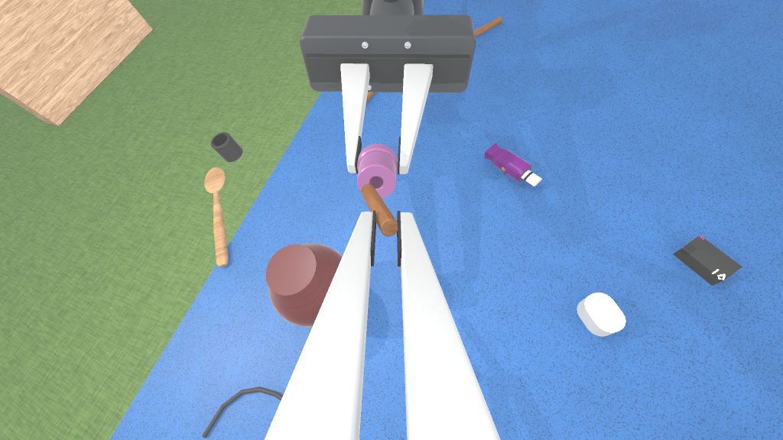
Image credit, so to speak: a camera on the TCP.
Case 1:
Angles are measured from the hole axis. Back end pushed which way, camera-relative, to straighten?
Away from the camera.
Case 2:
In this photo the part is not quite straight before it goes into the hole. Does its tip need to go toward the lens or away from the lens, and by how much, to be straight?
Toward the lens, 16°
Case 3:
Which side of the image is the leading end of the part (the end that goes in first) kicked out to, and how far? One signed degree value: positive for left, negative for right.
12°
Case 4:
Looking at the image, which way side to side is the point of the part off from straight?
Left
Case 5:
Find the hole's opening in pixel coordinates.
x=376, y=182
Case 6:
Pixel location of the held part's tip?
x=367, y=190
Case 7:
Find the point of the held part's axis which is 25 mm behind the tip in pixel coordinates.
x=376, y=204
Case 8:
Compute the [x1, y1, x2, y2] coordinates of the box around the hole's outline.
[369, 176, 383, 189]
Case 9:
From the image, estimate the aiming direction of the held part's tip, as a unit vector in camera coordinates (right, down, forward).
[-0.23, -0.37, 0.90]
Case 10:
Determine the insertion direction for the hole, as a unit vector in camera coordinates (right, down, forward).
[0.01, -0.60, 0.80]
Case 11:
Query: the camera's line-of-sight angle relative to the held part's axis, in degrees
20°
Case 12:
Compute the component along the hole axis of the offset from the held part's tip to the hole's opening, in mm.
8.1 mm
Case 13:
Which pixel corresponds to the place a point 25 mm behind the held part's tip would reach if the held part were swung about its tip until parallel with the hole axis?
x=365, y=215
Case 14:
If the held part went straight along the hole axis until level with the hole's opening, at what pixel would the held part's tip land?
x=368, y=183
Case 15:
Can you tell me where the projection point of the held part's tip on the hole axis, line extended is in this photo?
x=375, y=190
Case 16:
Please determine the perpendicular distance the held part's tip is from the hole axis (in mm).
4.8 mm
